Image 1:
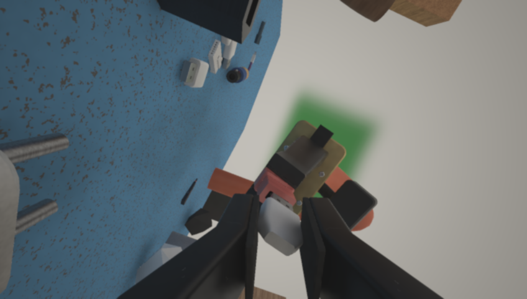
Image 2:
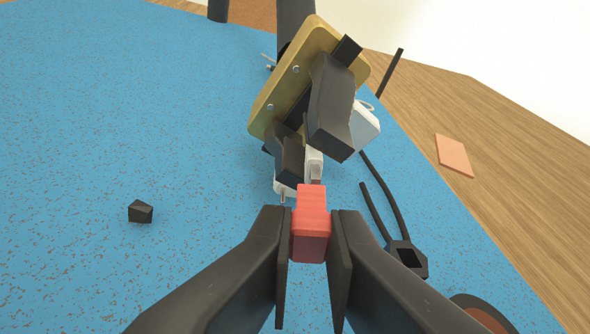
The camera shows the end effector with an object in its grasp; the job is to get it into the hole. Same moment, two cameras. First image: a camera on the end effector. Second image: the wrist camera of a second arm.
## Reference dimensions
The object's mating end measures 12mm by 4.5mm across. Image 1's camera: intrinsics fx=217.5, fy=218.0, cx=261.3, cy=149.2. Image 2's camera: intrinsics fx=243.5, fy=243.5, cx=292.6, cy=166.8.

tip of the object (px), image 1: (280, 202)
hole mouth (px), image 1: (276, 200)
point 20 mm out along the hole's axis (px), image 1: (281, 220)
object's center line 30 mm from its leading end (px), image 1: (279, 234)
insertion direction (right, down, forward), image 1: [-0.04, -0.23, 0.97]
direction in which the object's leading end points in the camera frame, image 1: [0.10, -0.17, 0.98]
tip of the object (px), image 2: (314, 189)
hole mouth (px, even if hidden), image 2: (309, 199)
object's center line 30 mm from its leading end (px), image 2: (312, 155)
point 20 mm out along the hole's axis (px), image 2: (310, 168)
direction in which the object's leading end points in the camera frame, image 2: [-0.03, 0.56, -0.83]
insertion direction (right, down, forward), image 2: [-0.06, 0.67, -0.74]
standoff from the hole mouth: 6.2 mm
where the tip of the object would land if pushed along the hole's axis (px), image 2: (314, 199)
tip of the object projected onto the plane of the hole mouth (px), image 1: (279, 196)

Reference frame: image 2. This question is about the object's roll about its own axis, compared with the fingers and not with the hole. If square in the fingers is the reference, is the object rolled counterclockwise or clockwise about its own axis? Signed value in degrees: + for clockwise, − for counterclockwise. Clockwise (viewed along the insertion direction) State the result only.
32

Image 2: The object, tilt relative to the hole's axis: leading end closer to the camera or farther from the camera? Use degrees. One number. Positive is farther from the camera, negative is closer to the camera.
-8

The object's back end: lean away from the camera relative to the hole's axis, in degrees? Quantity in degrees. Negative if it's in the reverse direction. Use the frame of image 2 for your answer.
8

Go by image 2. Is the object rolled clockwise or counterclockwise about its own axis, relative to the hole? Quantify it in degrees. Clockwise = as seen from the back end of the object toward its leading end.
counterclockwise, 1°

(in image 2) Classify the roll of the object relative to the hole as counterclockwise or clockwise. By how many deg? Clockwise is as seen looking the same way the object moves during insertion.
counterclockwise, 1°

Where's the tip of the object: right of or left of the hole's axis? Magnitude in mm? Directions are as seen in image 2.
right, 2.2 mm

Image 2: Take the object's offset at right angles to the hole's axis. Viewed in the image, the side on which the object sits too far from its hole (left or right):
Right

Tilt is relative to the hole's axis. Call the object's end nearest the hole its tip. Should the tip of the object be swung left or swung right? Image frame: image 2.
It should be swung left.

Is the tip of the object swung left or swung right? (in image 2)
It's swung right.
